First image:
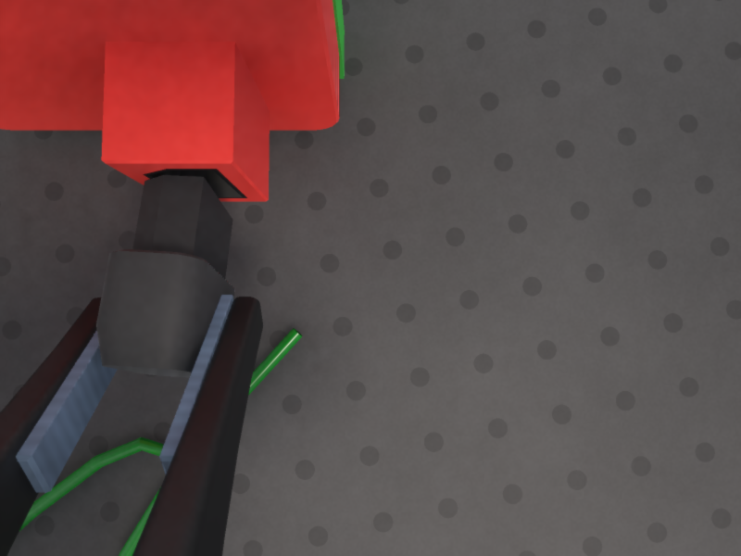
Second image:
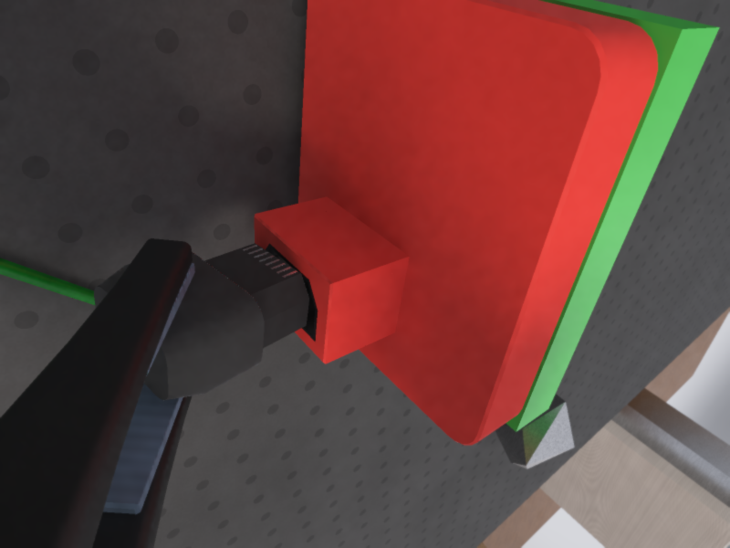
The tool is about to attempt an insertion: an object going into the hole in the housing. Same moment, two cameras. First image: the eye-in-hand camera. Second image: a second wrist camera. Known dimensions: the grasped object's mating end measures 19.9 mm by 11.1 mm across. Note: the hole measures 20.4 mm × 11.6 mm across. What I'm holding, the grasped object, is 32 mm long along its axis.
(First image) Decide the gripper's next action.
Tilt the object's tail end 6° right and 9° farther from the camera, pivoting on its tip. Shift the object 1.2 mm right and 1.8 mm closer to the camera. Then slide it straight in.
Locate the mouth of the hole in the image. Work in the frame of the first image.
(197, 185)
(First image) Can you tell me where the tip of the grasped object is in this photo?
(189, 197)
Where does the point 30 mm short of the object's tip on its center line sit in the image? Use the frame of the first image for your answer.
(165, 362)
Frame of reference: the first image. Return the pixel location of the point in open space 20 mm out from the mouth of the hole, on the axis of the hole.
(194, 295)
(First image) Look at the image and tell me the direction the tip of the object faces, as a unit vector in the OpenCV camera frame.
[0.06, -0.97, 0.25]
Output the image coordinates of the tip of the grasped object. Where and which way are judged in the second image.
(276, 280)
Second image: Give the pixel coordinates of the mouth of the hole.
(287, 287)
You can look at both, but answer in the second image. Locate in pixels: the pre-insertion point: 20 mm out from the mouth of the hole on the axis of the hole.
(195, 318)
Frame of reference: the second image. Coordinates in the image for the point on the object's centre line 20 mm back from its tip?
(191, 316)
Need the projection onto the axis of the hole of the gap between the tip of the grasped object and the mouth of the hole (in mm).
2.0 mm
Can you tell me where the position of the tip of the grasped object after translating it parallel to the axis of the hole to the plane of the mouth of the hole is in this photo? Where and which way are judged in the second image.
(284, 277)
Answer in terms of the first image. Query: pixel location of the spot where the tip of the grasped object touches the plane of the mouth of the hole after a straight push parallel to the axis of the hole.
(190, 186)
